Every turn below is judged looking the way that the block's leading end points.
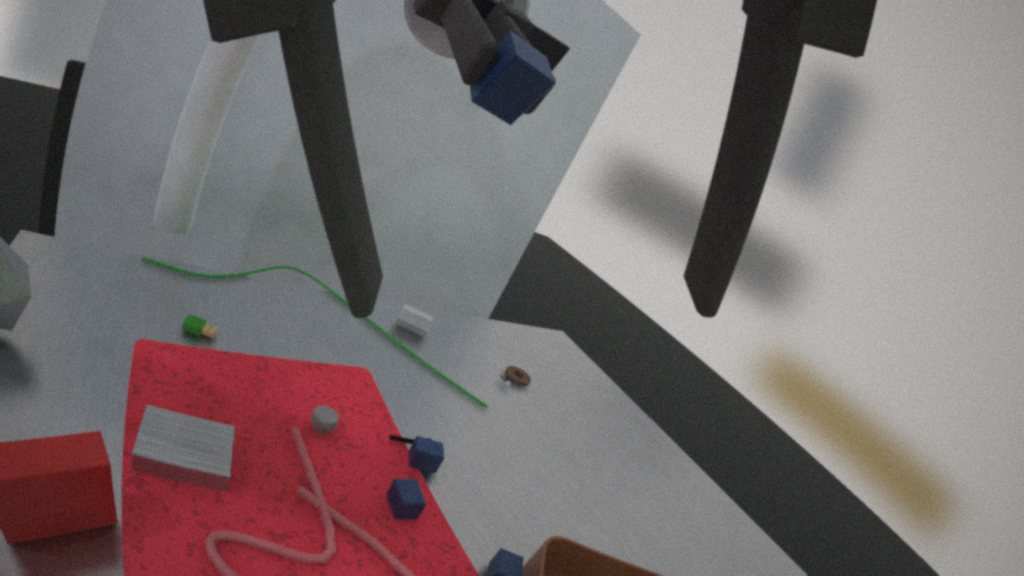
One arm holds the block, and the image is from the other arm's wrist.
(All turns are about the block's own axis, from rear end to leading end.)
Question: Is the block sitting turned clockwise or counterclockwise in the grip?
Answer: counterclockwise
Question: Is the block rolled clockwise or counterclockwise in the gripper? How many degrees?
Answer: 5° counterclockwise
